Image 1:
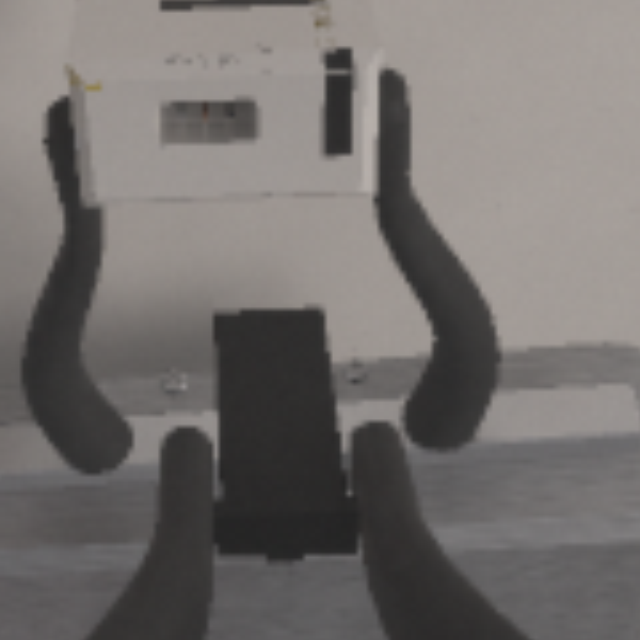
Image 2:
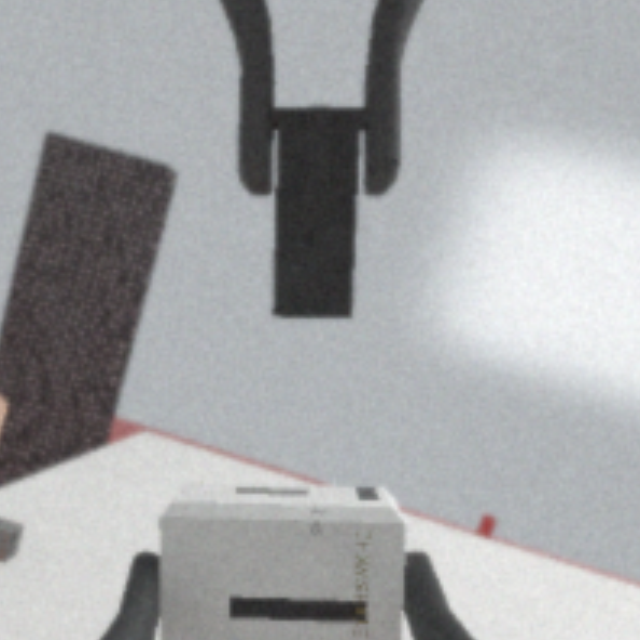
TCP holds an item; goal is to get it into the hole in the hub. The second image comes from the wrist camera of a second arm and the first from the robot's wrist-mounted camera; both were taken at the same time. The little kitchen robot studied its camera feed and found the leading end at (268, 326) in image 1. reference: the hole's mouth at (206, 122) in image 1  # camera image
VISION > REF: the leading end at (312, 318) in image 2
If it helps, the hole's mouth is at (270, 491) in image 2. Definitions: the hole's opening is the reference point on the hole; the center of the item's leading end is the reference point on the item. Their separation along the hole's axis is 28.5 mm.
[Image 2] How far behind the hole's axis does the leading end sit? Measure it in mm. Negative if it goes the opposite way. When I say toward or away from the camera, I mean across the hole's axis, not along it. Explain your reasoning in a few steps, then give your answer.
Image 2: leading end at (312, 318), hole at (270, 491)
Image 1: leading end at (268, 326), hole at (206, 122)
Let g be the gap along the axis, d the offset away from image 2's camera, and s the offset to the right in image 2
s ≈ 6.1 mm
In image 2 it looks 26.3 mm out along the axis: 0.98 g + 0.18 d = 26.3
In image 1 it looks 22.5 mm out along the axis: 0.51 g - 0.86 d - 0.04 s = 22.5
Solving: g = 28.6 mm, d = -9.5 mm
So: -9.5
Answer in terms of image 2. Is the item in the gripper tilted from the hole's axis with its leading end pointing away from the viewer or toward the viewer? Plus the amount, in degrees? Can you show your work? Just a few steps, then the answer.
If it were straight, the item would be seen about 91° from end-on
It's seen about 89° from end-on
Its tail end leans 91 - 89 = 2° toward the viewer, so its leading end points away from the viewer
So: Away, 2°
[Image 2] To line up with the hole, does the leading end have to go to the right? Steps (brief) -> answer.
Leading end at (312, 318), hole at (270, 491)
Gap along the axis ≈ 28.5 mm
Pushed straight in, it lands at (308, 503)
Its miss has a component of 37.5 px to the right
Scale that way ≈ 6.16 px/mm
Offset = 37.5 / 6.16 = 6.1 mm
So: No
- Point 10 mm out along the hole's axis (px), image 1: (207, 166)
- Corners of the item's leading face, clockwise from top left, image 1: (213, 309), (323, 305), (322, 342), (215, 347)
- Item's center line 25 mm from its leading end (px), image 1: (283, 498)
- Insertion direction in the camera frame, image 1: [0.02, -0.60, 0.80]
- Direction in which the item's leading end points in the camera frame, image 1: [0.00, -0.63, 0.78]
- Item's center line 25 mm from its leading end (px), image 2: (318, 144)
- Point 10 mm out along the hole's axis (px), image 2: (271, 431)
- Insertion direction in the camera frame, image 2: [-0.01, 0.99, 0.14]
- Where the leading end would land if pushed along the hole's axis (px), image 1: (258, 184)
